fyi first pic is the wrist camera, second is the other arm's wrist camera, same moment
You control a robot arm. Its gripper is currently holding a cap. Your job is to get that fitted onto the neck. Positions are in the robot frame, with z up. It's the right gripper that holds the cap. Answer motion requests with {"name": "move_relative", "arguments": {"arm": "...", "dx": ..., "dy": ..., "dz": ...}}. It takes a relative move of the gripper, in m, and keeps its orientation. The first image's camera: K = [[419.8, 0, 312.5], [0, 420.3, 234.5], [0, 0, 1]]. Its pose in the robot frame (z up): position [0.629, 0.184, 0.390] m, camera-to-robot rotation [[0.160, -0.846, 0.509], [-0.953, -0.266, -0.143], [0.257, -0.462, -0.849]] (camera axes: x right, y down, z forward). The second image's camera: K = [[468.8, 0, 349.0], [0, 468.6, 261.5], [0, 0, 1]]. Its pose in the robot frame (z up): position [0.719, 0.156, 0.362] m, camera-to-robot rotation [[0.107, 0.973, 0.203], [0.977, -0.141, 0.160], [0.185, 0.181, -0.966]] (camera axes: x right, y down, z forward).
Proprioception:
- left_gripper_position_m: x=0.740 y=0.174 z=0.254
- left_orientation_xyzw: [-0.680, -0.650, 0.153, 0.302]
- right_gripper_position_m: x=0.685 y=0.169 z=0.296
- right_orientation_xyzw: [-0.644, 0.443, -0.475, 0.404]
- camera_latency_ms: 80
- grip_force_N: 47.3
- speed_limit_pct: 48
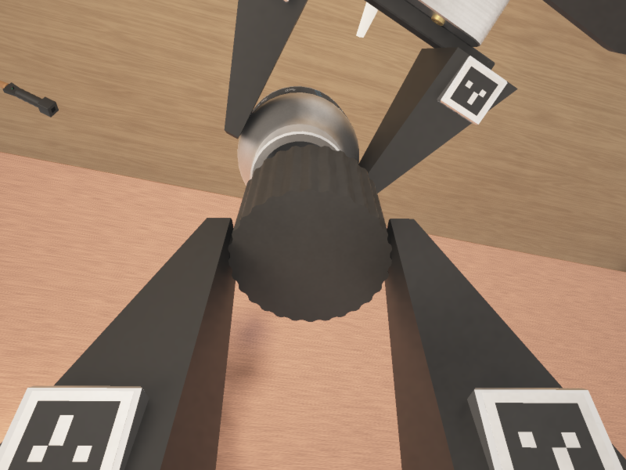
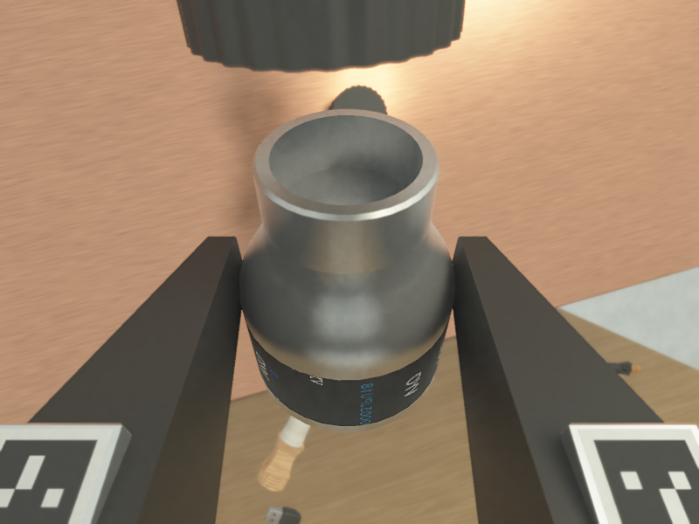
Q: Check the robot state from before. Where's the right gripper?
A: x=0.685 y=0.169 z=0.296
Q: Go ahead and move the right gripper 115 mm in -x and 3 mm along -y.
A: {"name": "move_relative", "arguments": {"arm": "right", "dx": -0.115, "dy": -0.003, "dz": 0.000}}
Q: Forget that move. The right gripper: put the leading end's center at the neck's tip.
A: {"name": "move_relative", "arguments": {"arm": "right", "dx": 0.018, "dy": 0.003, "dz": -0.013}}
